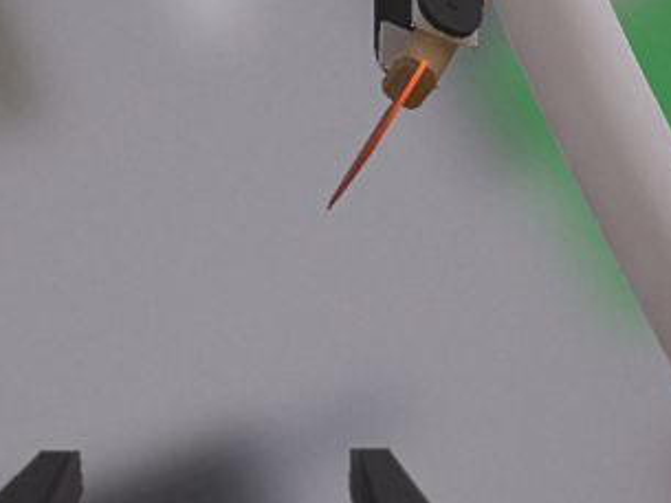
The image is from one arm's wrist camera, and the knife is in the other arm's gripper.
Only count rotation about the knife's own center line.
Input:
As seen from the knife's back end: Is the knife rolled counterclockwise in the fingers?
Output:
no

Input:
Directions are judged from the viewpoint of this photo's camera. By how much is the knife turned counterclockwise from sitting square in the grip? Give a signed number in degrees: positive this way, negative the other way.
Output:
4

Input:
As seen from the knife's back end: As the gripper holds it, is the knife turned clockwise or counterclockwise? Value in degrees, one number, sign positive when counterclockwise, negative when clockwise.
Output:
-4
